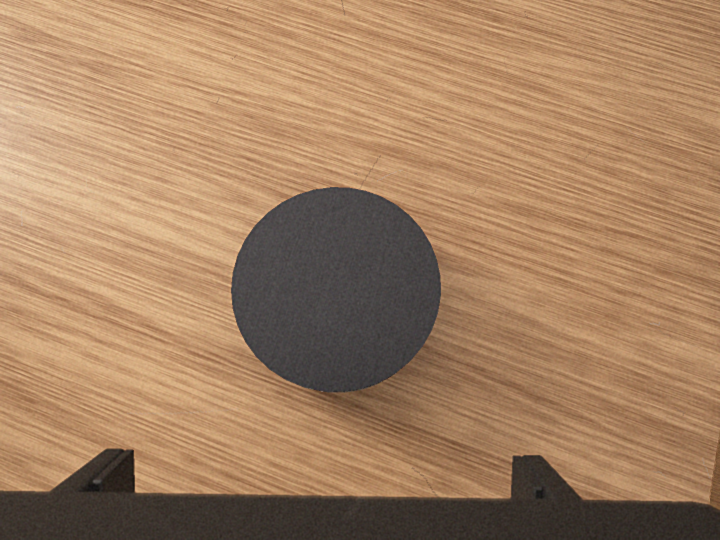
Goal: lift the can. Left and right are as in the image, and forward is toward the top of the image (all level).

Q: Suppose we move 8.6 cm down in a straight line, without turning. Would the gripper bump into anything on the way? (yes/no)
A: yes
